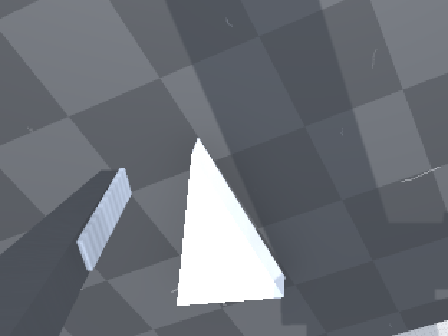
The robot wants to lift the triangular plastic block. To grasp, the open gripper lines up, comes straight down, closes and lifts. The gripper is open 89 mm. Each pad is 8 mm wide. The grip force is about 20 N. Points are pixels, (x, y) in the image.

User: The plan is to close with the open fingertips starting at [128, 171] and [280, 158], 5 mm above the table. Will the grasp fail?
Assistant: No.
